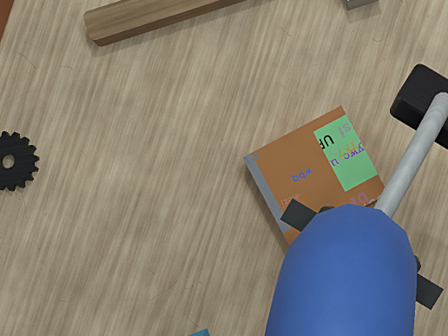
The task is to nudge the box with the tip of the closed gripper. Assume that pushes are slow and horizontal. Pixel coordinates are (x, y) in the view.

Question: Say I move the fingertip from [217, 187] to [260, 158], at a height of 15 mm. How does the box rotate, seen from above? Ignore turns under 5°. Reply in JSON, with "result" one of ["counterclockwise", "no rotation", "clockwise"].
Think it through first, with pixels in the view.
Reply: In the view, it goes mostly right.
The center of mass is at [315, 177].
The push's line passes above the center of mass.
Pushing right, above the center of mass, turns it clockwise.
Answer: {"result": "clockwise"}
